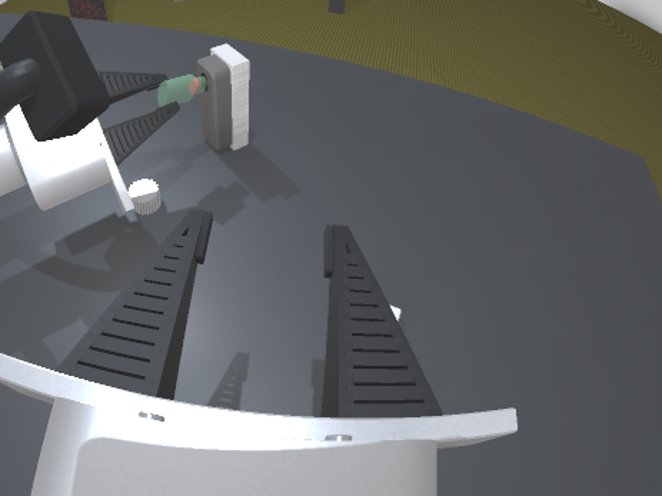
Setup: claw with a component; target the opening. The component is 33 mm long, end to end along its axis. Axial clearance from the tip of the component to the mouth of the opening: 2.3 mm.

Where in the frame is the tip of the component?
(202, 83)
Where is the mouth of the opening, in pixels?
(204, 82)
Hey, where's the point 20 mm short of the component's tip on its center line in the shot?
(178, 90)
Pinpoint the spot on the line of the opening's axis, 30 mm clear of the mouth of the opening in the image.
(166, 96)
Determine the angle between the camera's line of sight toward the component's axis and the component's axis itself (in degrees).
57.9
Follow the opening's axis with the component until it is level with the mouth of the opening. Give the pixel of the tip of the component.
(205, 82)
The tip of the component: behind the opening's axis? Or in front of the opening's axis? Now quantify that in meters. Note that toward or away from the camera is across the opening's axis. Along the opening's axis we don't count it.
Unclear from this view: probably between 0.0110 m in front and 0.0010 m behind. A closer look or another angle would help.
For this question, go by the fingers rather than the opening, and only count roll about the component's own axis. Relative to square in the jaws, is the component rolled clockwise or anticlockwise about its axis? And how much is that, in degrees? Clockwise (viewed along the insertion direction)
Hard to tell from this view: probably between 19.0° anticlockwise and 55.0° anticlockwise. A closer look or another angle would help.
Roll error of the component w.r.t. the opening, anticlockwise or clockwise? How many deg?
Unclear from this view: somewhere between 43.0° clockwise and 6.0° clockwise. A closer look or another angle would help.
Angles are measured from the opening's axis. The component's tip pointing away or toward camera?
away
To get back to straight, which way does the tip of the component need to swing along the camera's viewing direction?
Toward the camera
